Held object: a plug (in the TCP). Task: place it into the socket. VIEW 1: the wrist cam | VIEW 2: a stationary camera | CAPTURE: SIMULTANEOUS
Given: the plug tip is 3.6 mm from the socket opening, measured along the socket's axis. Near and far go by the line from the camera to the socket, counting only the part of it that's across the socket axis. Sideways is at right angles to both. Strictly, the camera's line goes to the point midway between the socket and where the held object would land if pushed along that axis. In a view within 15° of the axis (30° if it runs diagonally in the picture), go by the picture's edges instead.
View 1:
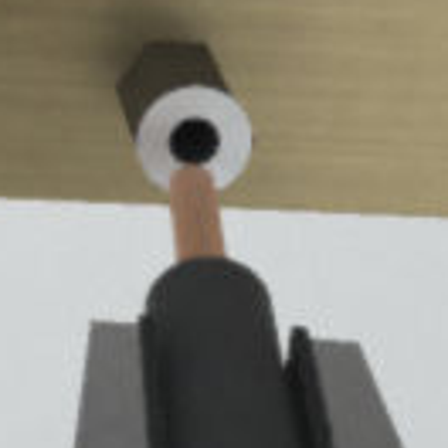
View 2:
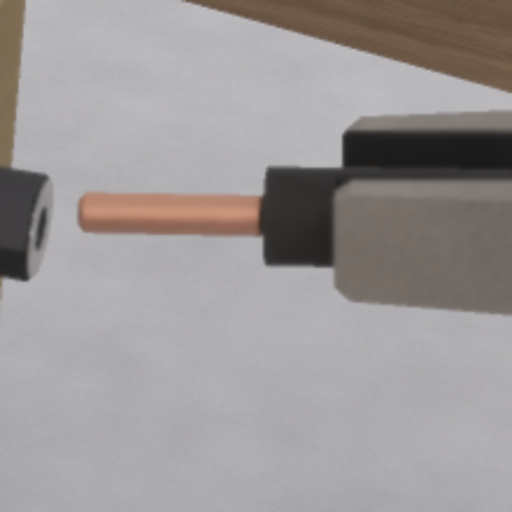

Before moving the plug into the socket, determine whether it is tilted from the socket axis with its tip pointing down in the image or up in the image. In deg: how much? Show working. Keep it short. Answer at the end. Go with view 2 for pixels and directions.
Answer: Tip at (79, 212)
20 mm back along its center line: (288, 216)
If it were straight, that would be at (284, 248)
The difference has a component of 32.3 px up in the image
At about 10.48 px/mm, that's 32.3 / 10.48 = 3.1 mm
Its tail end leans asin(3.1 / 20) = 9° that way, so its tip points down in the image
=> 9° down
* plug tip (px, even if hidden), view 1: (191, 182)
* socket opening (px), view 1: (194, 141)
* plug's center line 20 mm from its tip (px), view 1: (210, 327)
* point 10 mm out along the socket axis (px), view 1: (214, 190)
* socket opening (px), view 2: (40, 228)
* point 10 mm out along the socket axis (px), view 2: (141, 246)
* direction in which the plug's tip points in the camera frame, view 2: [-0.96, -0.02, 0.27]
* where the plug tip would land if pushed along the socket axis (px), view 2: (44, 206)
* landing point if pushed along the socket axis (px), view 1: (184, 164)

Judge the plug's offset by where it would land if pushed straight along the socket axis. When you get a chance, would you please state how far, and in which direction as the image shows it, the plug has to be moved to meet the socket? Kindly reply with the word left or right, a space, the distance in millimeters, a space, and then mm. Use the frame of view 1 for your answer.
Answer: right 1.5 mm

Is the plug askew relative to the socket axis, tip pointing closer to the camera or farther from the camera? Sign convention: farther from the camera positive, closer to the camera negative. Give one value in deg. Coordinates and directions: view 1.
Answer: -5

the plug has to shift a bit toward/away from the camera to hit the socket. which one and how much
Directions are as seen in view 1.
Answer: toward, 1.7 mm
